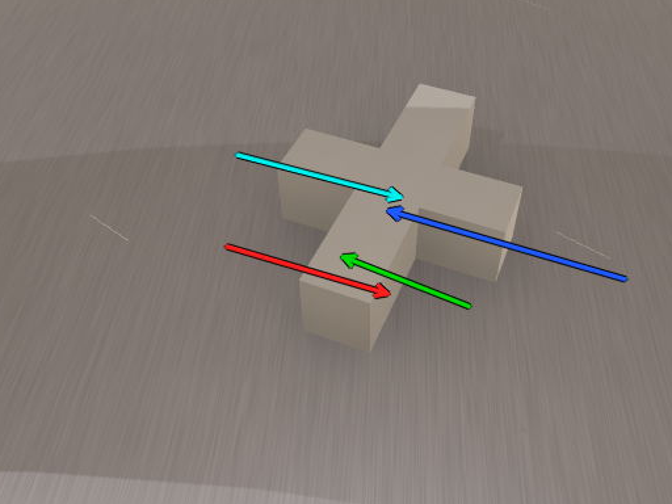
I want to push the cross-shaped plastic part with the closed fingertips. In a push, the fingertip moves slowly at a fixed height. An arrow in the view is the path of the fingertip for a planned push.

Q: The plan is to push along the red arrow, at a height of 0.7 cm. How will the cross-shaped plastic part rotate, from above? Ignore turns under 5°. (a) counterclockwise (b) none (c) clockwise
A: a
